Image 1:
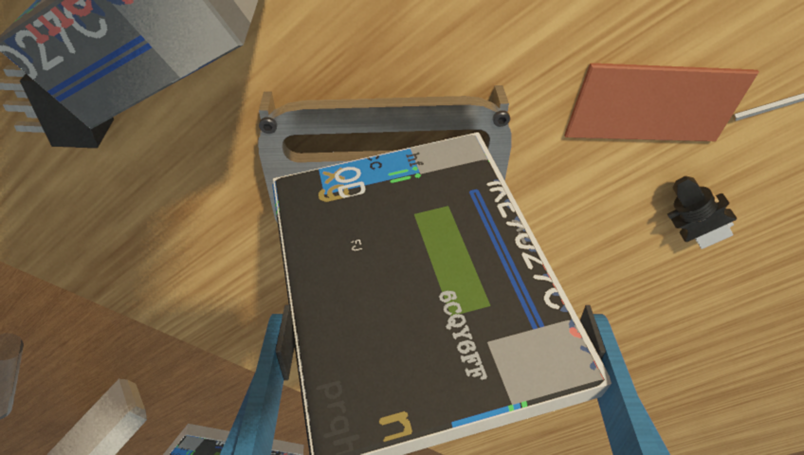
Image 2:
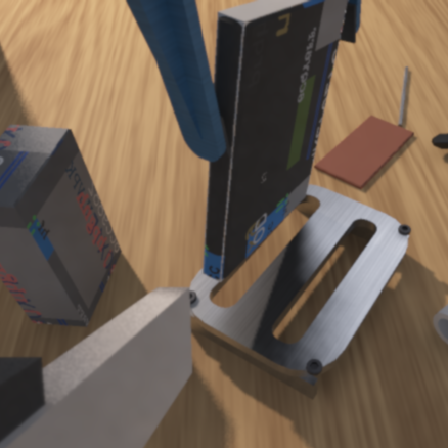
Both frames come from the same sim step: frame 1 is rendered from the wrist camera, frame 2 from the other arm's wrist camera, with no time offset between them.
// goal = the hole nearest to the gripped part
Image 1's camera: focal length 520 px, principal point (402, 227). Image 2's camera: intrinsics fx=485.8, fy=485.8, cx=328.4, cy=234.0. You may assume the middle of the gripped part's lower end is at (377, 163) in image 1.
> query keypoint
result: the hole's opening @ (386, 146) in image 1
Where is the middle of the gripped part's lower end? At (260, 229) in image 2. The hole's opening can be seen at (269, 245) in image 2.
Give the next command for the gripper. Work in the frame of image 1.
Swing the gripped part's back end 11° left and 4° closer to the camera, pivoting on its leading end. Turn it 4° clockwise, as seen from its back end. Move the gripped part 3.4 mm right and 1.8 mm farther from the camera. Then guide it straight in.

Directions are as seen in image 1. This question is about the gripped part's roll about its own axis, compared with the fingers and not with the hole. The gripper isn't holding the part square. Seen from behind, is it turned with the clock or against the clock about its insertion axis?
It's turned against the clock.

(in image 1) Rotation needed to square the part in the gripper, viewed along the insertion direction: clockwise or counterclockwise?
Clockwise
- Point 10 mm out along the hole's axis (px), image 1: (387, 164)
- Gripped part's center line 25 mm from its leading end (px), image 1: (395, 219)
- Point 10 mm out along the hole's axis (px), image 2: (268, 229)
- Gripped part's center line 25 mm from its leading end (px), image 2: (267, 179)
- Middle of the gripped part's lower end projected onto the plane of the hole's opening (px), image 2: (261, 248)
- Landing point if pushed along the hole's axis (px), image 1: (377, 142)
